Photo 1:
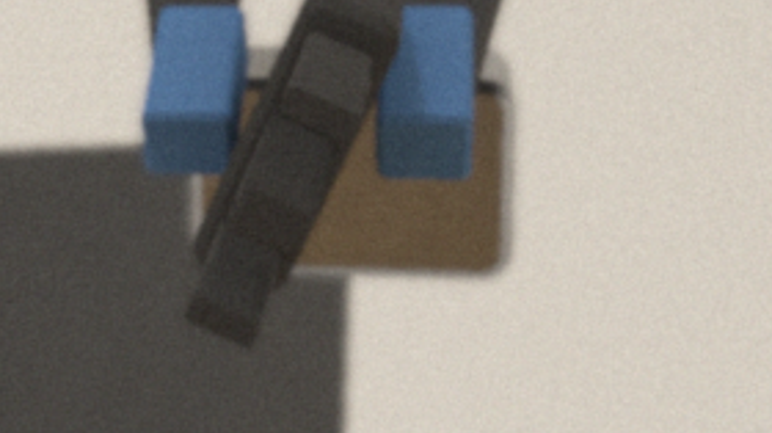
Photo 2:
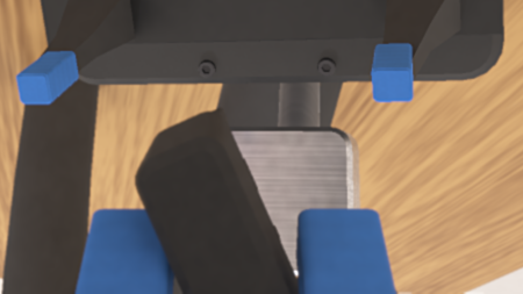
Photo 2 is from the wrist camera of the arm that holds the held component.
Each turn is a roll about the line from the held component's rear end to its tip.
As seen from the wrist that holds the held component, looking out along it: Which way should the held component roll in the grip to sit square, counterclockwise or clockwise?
clockwise
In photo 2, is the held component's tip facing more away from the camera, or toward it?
away
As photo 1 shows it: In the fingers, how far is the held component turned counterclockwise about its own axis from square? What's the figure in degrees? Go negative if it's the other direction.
-24
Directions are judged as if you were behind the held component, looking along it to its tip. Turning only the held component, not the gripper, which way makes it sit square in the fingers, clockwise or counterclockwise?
clockwise
